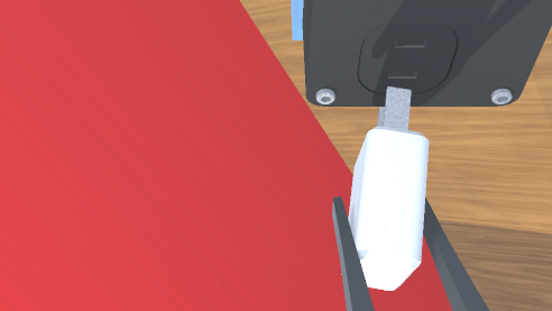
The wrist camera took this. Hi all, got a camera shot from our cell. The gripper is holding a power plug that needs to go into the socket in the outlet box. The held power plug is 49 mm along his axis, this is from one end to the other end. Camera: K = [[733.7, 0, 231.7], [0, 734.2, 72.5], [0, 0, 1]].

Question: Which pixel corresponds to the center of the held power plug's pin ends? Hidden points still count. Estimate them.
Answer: [394, 98]
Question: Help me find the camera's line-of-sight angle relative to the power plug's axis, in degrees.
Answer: 63 deg
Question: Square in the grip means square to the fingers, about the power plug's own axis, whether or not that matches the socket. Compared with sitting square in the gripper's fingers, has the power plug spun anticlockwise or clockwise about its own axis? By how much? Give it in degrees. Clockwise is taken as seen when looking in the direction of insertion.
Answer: Anticlockwise, 2 deg
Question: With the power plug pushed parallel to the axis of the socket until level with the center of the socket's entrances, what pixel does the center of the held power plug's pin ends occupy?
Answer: [393, 87]
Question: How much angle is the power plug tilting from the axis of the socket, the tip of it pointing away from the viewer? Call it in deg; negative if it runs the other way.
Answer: -9
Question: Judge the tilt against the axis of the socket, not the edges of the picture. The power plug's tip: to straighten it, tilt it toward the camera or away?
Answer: Away, by 9°.
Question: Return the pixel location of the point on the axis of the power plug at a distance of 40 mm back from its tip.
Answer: [381, 240]
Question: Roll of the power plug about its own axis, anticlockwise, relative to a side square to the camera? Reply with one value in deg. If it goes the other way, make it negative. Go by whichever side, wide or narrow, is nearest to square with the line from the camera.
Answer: -8
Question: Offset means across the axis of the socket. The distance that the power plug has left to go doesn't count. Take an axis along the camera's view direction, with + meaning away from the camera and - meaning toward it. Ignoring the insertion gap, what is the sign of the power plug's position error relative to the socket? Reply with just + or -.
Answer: +
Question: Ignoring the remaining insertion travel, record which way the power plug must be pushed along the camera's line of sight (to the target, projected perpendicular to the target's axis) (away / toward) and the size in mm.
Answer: Toward, 11.1 mm
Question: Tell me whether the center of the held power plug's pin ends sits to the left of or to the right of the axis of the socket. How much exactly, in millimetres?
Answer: Left, 4.6 mm
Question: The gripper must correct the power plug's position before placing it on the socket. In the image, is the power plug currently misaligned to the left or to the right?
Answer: To the left
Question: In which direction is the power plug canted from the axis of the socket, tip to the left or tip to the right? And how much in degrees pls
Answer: Right, 12 deg
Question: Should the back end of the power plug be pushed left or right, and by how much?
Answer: Right, 12°
